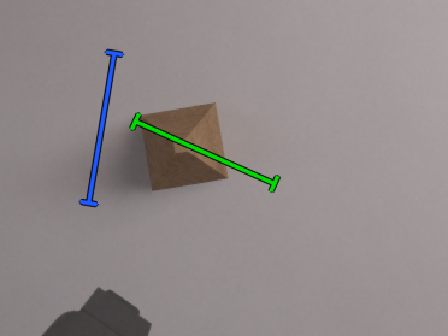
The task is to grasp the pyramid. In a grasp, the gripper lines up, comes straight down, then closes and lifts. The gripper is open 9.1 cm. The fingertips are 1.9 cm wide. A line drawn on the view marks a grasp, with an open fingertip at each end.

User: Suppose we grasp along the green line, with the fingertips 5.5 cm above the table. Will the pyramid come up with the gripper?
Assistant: Yes
